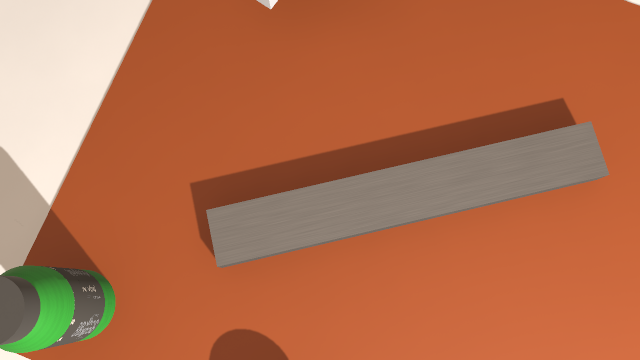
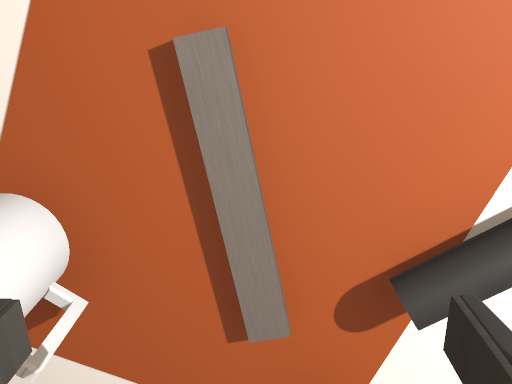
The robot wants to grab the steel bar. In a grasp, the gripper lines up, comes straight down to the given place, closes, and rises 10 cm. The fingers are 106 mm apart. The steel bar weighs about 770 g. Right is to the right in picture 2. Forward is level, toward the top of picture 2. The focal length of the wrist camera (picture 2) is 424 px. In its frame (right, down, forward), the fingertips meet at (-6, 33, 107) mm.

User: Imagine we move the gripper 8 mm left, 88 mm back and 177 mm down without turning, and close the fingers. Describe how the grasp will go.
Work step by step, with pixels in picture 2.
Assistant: Open fingertips: (169, 272) and (317, 271)
Their height above the table: 8 mm
Way in: clear.
The fingers overlap it by 7 mm from their tips.
Width at the pads: 32 mm
Once gripped, the pads press on it about 5° from head-on.
Weight: about 770 g
Center of mass: (239, 201), 55 mm horizontally from the middle of where it's gripped
That's more twist than the pads can resist.
Answer: It swings in the fingers, since they grip too far from its center of mass.

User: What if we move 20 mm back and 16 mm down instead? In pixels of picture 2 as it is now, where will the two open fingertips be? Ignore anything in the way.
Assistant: (67, 347) and (414, 346)
